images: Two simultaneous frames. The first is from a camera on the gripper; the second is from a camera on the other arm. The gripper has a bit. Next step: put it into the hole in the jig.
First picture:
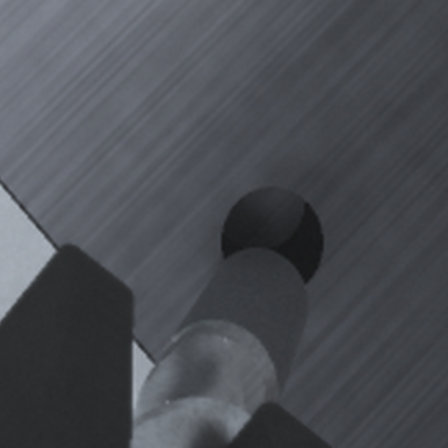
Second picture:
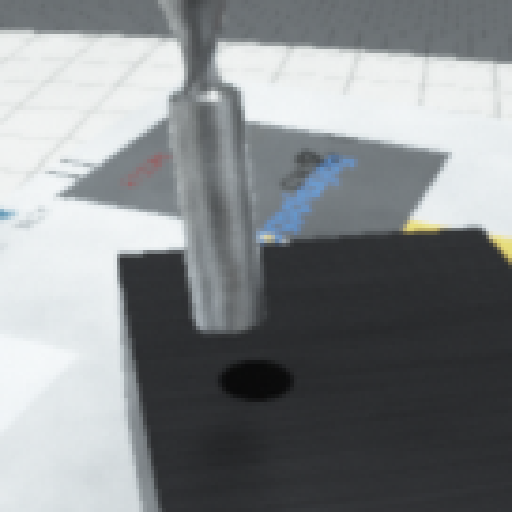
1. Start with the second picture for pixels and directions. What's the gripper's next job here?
Swing the bit's back end 7° right and 9° to the near side, pivoting on its leading end. Shift the bit 3.8 mm right and 1.4 mm to the far side. Then slide it straight in.
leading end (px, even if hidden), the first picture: (259, 301)
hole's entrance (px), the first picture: (272, 242)
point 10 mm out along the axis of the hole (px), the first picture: (280, 266)
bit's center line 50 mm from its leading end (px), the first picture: (190, 440)
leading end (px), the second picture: (231, 325)
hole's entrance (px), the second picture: (256, 380)
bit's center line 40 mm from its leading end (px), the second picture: (200, 61)
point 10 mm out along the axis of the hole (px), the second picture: (256, 325)
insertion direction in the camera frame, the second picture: [-0.04, 0.89, 0.46]
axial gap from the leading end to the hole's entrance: 10.9 mm
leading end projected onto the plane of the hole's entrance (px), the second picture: (232, 385)
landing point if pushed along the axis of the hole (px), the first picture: (251, 272)
